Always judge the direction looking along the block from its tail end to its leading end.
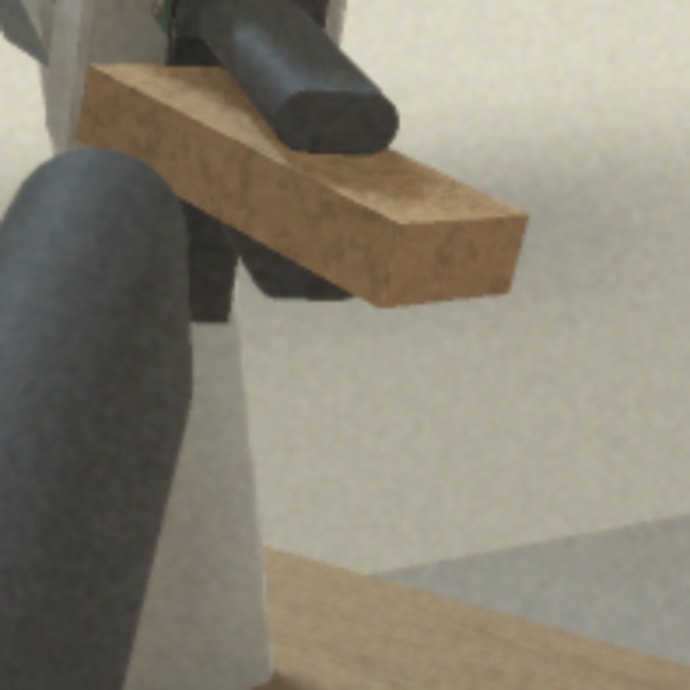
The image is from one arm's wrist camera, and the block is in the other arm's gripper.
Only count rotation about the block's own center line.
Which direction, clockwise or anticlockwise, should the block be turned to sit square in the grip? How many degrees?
5° clockwise
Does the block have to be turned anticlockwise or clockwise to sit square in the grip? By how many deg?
5° clockwise
